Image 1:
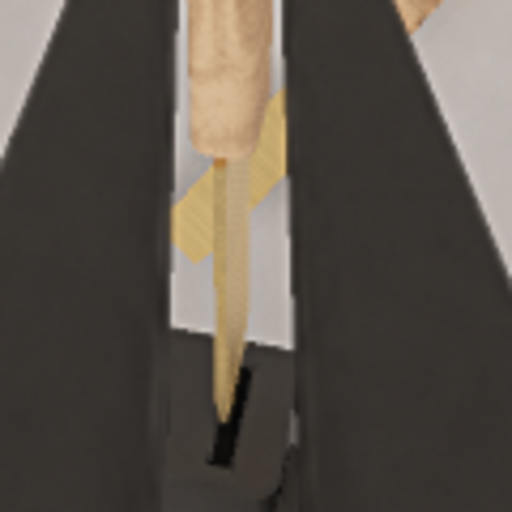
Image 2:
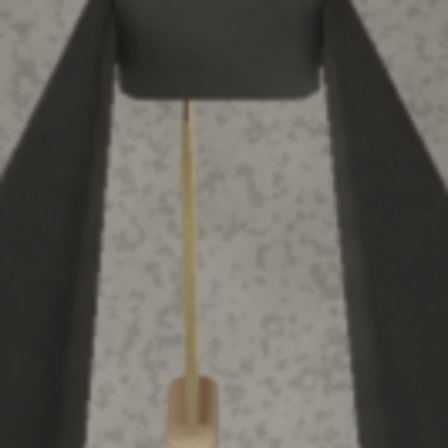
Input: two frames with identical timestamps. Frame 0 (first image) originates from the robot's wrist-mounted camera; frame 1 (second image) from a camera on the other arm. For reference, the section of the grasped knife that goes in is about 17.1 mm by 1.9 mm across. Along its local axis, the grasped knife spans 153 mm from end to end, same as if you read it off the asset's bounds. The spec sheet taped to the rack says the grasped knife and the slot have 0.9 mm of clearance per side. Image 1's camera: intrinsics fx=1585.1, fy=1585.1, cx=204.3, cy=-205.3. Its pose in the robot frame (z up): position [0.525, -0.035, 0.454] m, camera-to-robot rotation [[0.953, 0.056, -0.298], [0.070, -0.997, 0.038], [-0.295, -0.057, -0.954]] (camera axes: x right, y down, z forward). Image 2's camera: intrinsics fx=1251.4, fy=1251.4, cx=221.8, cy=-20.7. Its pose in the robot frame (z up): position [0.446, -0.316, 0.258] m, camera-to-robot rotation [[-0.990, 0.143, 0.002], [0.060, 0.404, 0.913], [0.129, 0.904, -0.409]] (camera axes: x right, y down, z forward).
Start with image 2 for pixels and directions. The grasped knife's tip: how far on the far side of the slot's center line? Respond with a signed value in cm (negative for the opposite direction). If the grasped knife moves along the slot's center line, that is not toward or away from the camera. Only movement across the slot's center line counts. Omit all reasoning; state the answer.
0.1
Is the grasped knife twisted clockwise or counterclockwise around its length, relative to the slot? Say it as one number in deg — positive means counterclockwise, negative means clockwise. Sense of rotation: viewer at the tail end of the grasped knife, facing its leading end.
0
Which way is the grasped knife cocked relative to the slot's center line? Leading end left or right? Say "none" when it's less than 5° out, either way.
none
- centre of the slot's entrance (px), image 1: (231, 412)
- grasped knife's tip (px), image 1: (232, 383)
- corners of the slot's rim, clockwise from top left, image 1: (232, 362), (253, 366), (231, 465), (209, 461)
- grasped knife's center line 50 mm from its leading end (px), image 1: (232, 193)
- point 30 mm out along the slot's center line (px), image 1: (231, 307)
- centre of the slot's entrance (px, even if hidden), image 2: (186, 57)
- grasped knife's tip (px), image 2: (186, 97)
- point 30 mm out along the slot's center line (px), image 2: (189, 211)
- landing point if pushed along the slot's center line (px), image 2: (185, 56)
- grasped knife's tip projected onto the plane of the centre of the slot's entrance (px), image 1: (233, 409)
